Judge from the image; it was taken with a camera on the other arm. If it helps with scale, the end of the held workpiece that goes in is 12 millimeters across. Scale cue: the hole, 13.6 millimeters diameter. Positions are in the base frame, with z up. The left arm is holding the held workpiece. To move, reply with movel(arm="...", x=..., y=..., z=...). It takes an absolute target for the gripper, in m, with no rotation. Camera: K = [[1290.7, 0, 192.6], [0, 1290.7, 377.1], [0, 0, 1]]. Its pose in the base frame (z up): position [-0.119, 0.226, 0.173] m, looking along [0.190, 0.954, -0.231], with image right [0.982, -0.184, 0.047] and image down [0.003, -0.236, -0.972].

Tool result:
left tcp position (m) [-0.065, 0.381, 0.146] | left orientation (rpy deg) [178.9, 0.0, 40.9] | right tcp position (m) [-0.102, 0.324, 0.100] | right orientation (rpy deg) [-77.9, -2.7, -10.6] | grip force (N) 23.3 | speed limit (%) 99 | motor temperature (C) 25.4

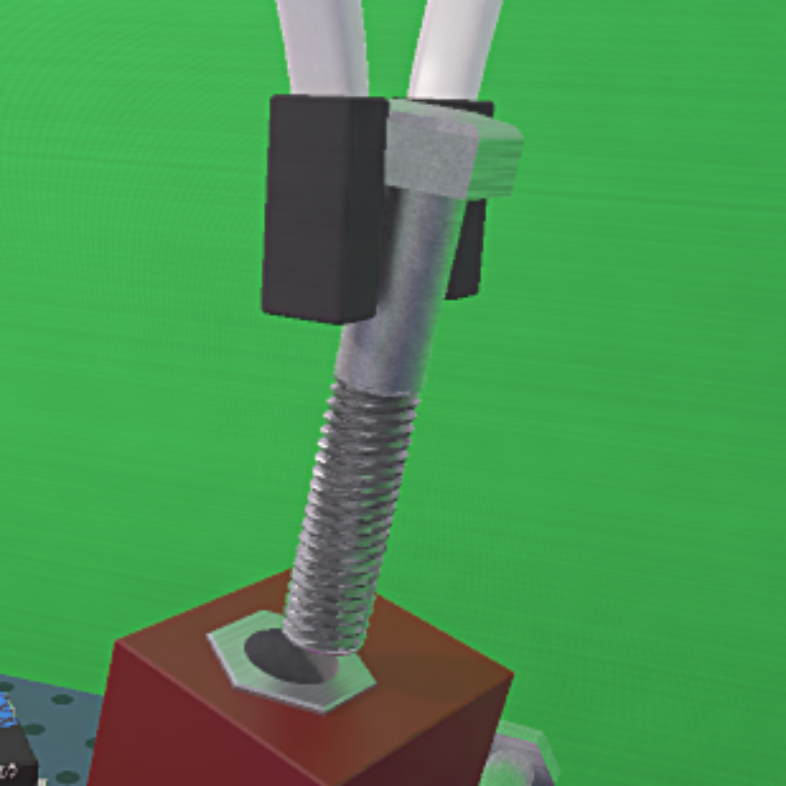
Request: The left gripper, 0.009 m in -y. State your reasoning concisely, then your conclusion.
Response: Now at [-0.065, 0.381, 0.146]
Move by [0.000, -0.009, 0.000]
x: -0.065 + 0.000 = -0.065
y: 0.381 - 0.009 = 0.372
z: 0.146 + 0.000 = 0.146
Final answer: movel(arm="left", x=-0.065, y=0.372, z=0.146)

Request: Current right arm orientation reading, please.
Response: [-77.9, -2.7, -10.6]
